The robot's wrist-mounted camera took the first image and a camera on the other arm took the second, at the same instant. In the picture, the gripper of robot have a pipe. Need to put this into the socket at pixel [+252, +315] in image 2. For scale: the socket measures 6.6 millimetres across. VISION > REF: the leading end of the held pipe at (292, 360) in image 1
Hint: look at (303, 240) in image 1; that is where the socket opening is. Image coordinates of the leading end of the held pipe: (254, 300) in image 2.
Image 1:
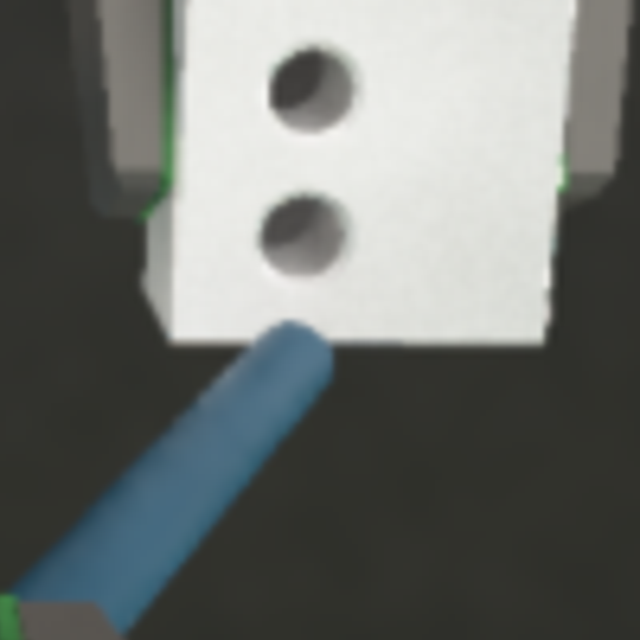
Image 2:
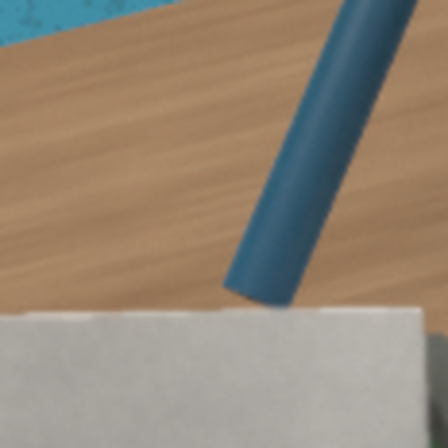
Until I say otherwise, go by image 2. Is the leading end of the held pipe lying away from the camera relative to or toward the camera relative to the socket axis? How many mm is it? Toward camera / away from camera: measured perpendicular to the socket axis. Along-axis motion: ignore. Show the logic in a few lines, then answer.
Image 2: tip at (254, 300), socket at (252, 315)
Image 1: tip at (292, 360), socket at (303, 240)
Let g be the gap along the axis, d the offset away from image 2's camera, and s the offset to the right in image 2
s ≈ 0.2 mm
In image 2 it looks 1.3 mm out along the axis: 1.0 g - 0.01 d = 1.3
In image 1 it looks -6.5 mm across the axis (right is positive): -0.7 d - 0.72 s = -6.5
Solving: g = 1.4 mm, d = 9.1 mm
Final answer: 9.1 mm away
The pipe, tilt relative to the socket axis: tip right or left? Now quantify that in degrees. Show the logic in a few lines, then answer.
Tip at (254, 300)
20 mm back along its center line: (341, 94)
If it were straight, that would be at (249, 76)
The difference has a component of 91.6 px right
At about 11.07 px/mm, that's 91.6 / 11.07 = 8.3 mm
Its back end leans asin(8.3 / 20) = 25° that way, so its tip points left
Final answer: 25 deg left
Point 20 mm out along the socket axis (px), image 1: (362, 310)
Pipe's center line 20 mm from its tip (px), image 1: (224, 437)
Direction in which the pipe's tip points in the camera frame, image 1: [0.39, -0.24, 0.89]
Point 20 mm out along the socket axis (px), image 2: (247, 72)
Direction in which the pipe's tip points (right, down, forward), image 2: [-0.40, 0.91, -0.13]
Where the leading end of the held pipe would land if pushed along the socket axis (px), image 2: (254, 316)
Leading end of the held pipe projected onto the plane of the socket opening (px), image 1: (289, 354)
